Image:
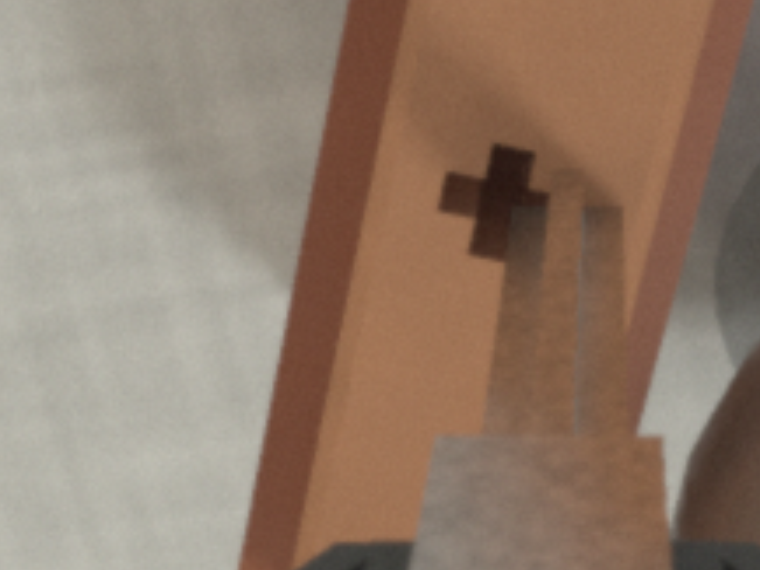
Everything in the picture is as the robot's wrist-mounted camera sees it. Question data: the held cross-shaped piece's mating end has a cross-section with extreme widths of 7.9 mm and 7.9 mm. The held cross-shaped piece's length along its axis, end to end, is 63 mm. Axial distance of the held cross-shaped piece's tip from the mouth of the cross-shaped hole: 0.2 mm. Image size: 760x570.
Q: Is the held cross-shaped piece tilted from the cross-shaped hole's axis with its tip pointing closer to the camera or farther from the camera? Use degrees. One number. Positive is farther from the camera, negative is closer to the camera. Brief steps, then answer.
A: Tip at (568,221)
30 mm back along its center line: (557,408)
If it were straight, that would be at (558,406)
The difference has a component of 2.1 px farther from the camera
At about 15.97 px/mm, that's 2.1 / 15.97 = 0.1 mm
Its back end leans asin(0.1 / 30) = 0° that way
So: 0
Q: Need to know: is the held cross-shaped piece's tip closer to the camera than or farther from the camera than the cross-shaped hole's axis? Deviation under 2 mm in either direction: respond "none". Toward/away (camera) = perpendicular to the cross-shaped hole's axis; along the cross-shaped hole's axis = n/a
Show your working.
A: Tip at (568,221), cross-shaped hole at (501,204)
Gap along the axis ≈ 0.2 mm
Pushed straight in, it lands at (568,220)
Its miss has a component of 10.0 px farther from the camera
Scale that way ≈ 13.06 px/mm
Offset = 10.0 / 13.06 = 0.8 mm
So: none
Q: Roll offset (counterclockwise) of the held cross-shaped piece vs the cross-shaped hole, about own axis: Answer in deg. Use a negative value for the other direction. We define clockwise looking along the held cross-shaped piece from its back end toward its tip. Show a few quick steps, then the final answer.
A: Across its tip, its midline runs from (513,221) to (623,221)
Matched to the cross-shaped hole, that would run from (514,209) to (621,233)
So it's rolled about 13° counterclockwise
So: +13
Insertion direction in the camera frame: [0.00, -0.32, 0.95]
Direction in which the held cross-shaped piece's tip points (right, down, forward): [0.00, -0.33, 0.94]
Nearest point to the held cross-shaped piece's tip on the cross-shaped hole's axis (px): (501,204)
